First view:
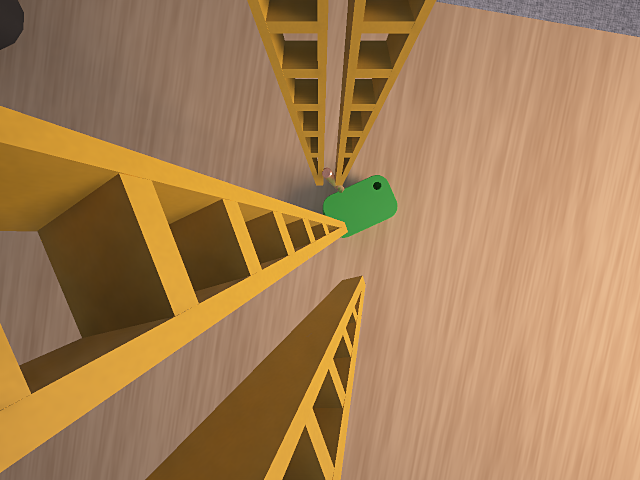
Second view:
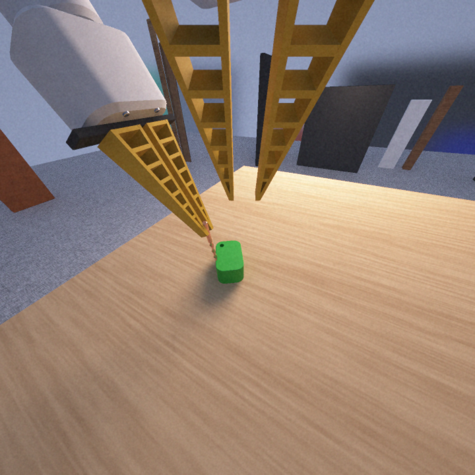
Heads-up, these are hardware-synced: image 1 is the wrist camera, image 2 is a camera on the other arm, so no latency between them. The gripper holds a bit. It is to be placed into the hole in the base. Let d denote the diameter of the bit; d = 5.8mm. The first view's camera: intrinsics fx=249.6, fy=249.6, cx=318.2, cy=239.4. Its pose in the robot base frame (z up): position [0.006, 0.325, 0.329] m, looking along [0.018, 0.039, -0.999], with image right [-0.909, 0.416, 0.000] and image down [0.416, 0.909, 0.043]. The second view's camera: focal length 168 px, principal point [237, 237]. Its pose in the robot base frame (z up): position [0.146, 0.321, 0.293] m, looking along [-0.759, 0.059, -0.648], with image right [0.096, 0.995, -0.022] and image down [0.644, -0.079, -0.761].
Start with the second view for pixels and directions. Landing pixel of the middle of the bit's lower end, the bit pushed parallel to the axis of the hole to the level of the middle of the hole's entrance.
[216, 259]
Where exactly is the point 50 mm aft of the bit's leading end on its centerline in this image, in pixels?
[209, 238]
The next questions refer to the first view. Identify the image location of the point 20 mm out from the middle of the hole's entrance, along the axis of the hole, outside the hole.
[382, 181]
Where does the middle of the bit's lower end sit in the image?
[341, 190]
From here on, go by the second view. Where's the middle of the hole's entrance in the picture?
[221, 245]
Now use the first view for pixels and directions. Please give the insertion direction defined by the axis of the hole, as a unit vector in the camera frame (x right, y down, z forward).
[0.00, -0.04, 1.00]
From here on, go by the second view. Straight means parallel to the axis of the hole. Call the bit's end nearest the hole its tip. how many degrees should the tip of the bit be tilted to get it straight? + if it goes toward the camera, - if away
+11°
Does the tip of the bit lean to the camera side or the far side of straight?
It leans to the far side, by 11°.
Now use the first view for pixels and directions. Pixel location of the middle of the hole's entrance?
[377, 185]
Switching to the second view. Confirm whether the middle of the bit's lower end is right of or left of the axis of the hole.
Left
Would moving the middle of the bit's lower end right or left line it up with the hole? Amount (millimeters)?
Right, 11.6 mm
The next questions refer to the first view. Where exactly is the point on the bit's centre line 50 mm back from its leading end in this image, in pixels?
[333, 180]
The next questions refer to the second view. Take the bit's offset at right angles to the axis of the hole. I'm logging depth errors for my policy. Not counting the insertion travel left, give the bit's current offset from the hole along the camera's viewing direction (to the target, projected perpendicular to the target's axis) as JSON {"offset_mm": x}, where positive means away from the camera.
{"offset_mm": -29.8}
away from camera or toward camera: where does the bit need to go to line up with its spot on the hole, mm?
away from camera, 29.8 mm
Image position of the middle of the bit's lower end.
[216, 259]
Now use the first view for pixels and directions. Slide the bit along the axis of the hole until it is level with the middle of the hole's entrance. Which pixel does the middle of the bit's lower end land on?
[341, 190]
